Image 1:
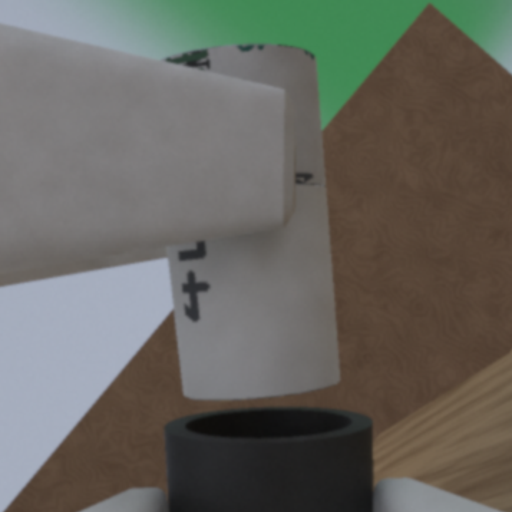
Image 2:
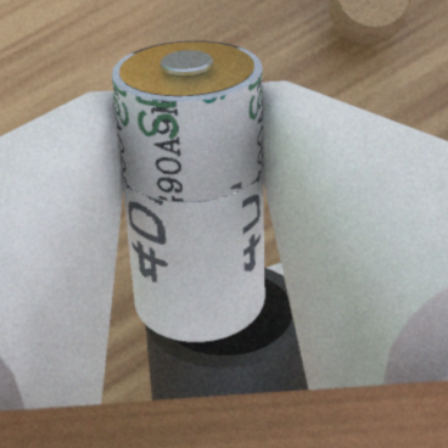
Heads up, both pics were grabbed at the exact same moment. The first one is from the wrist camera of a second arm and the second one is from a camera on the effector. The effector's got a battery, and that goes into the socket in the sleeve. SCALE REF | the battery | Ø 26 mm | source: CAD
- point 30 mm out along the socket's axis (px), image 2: (221, 179)

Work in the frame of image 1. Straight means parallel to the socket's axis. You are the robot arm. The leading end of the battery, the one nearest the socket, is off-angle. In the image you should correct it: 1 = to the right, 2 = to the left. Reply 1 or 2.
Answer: 2

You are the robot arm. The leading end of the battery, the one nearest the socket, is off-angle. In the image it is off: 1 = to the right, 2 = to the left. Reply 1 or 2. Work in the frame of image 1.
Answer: 1
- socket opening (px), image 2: (226, 309)
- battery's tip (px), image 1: (262, 388)

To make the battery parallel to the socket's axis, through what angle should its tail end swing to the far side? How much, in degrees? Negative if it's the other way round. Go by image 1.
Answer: 0
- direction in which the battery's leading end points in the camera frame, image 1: [0.09, 0.97, 0.22]
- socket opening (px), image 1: (268, 422)
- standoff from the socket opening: 4.8 mm

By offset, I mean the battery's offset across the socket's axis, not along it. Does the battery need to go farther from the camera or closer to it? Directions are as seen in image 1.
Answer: Closer to the camera, by 5.4 mm.
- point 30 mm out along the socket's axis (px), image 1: (262, 229)
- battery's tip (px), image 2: (199, 295)

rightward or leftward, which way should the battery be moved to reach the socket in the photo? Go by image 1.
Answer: rightward

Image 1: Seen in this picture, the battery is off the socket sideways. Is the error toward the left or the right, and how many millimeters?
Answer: Toward the left, 0.9 mm
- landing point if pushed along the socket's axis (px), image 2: (200, 315)
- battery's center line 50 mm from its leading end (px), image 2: (186, 66)
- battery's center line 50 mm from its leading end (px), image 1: (231, 64)
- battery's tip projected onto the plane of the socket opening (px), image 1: (263, 417)
